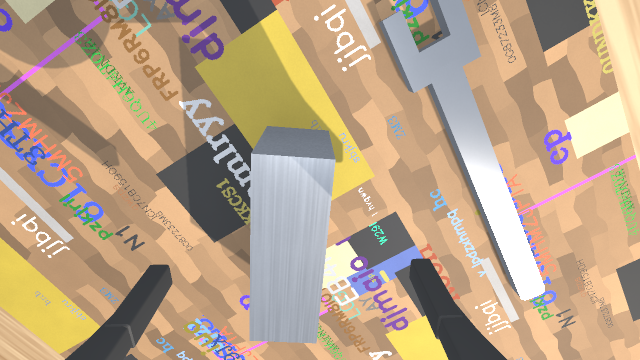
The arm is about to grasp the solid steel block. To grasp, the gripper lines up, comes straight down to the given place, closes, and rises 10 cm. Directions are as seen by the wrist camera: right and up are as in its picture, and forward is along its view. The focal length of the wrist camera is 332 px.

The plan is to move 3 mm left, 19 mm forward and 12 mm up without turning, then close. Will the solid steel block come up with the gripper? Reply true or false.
true

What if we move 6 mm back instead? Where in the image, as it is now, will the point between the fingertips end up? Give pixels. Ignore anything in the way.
(290, 275)

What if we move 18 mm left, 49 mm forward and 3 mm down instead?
(268, 253)
